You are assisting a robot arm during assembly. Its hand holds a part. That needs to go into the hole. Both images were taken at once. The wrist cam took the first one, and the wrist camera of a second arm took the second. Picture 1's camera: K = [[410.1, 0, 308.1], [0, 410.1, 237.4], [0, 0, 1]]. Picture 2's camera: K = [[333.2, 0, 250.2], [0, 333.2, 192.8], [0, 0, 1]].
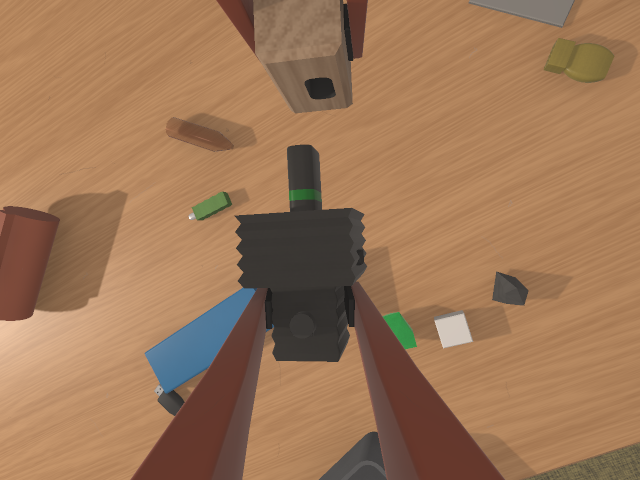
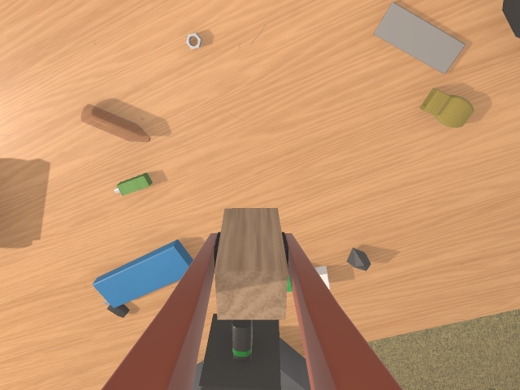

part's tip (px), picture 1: (303, 150)
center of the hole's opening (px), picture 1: (320, 89)
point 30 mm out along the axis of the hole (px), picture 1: (324, 176)
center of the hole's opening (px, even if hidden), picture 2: (258, 281)
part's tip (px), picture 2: (242, 313)
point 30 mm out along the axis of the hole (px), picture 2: (257, 332)
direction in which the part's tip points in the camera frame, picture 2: [0.00, -0.90, -0.44]
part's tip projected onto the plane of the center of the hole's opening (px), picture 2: (241, 278)
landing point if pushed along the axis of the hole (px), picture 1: (301, 93)
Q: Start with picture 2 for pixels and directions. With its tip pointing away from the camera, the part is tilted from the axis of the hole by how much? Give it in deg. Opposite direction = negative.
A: -3
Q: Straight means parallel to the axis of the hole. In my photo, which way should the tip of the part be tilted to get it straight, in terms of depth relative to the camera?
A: Away from the camera
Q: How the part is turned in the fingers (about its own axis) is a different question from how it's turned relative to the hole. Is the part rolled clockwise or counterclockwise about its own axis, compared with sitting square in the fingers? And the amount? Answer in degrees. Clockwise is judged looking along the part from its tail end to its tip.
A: 13° counterclockwise
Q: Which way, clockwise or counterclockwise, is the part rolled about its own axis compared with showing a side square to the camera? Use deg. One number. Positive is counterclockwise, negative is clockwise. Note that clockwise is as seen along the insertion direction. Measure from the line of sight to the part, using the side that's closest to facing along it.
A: 5
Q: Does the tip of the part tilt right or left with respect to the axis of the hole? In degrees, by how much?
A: 0°
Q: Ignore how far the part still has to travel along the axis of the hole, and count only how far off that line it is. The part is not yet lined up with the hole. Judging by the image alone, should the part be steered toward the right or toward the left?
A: Toward the right
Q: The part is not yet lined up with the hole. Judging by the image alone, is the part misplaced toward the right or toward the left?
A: Toward the left
